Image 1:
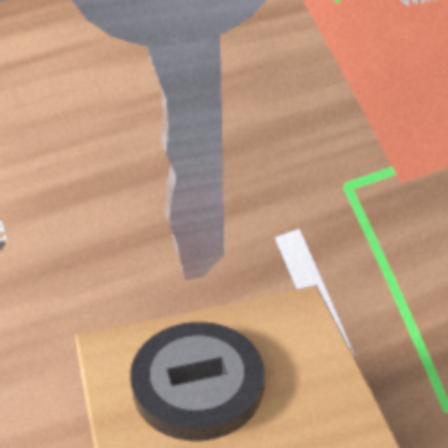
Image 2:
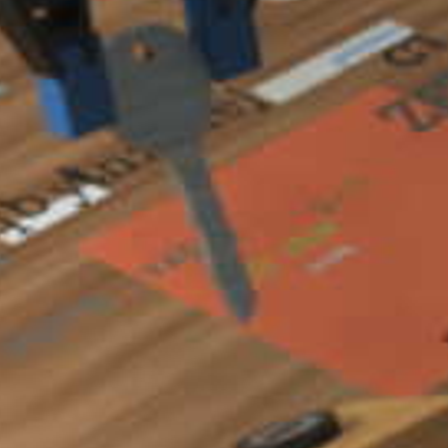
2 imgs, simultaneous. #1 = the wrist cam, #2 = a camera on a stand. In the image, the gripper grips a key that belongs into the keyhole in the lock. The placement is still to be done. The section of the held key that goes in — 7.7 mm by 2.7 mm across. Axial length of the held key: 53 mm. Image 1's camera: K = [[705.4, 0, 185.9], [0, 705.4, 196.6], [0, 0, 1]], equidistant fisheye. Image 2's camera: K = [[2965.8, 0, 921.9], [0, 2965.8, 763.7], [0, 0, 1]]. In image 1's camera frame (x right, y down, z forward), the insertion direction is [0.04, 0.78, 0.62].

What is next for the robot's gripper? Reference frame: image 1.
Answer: It's lined up and straight, so push it straight in.
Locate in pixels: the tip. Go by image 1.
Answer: (191,271)
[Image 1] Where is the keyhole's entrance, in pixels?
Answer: (197,371)
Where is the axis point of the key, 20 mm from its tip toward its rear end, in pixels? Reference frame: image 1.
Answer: (184,137)
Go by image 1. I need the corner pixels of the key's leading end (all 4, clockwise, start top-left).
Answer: (180,266), (198,262), (203,276), (185,280)
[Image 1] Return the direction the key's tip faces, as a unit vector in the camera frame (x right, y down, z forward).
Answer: [0.04, 0.78, 0.62]
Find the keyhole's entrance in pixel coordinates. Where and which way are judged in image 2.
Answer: (284,430)
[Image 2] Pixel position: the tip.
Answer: (242,322)
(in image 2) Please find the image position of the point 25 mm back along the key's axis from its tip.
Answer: (190,187)
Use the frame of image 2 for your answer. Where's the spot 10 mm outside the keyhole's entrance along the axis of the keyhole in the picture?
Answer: (264,378)
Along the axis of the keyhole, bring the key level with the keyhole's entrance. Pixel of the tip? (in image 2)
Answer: (284,430)
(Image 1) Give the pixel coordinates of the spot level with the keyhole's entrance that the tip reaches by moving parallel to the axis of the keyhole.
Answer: (197,371)
